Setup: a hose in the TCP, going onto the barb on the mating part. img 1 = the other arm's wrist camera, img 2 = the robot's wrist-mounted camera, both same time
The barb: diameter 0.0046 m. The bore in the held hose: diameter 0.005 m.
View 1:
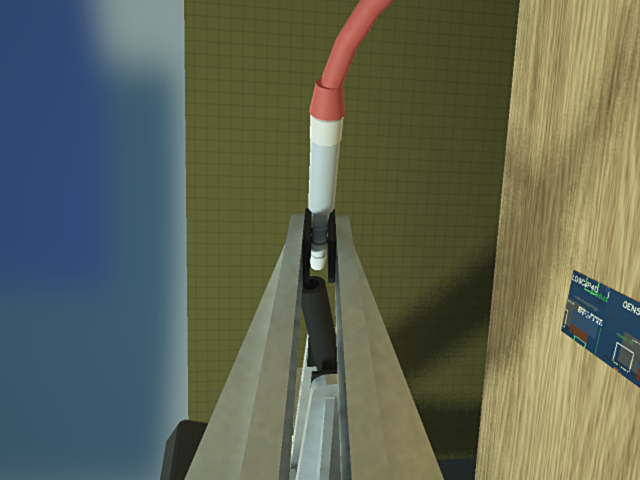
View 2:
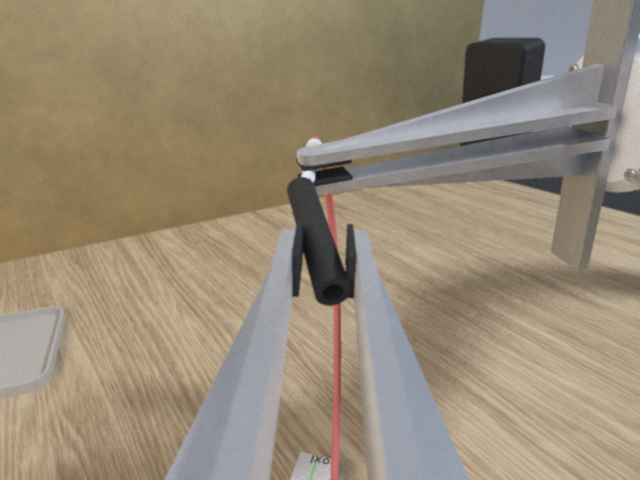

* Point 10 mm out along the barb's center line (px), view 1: (316, 288)
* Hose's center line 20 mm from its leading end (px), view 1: (322, 333)
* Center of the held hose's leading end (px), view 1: (310, 284)
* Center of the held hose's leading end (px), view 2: (300, 188)
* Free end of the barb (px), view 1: (317, 265)
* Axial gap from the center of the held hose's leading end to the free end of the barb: 9.8 mm
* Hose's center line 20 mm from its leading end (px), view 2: (312, 226)
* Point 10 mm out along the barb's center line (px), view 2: (305, 193)
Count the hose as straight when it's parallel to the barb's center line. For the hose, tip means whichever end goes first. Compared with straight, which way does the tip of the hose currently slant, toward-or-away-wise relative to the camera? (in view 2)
Toward the camera
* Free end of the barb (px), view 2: (307, 182)
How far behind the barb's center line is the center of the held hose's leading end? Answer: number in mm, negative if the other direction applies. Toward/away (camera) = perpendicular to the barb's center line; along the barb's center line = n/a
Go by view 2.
-1.1
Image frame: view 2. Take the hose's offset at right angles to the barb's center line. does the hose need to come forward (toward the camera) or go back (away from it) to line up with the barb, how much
back, 1.1 mm
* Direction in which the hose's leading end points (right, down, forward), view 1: [-0.17, -0.83, -0.53]
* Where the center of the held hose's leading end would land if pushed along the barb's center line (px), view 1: (312, 261)
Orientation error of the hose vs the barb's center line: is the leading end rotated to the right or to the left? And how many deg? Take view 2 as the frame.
Left, 16 degrees
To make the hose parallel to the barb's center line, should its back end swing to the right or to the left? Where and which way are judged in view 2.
Left
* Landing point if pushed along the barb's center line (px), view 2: (303, 178)
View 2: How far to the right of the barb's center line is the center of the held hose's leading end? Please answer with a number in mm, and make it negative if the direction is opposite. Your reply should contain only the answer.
-1.6
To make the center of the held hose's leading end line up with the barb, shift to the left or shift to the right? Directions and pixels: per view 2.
Right
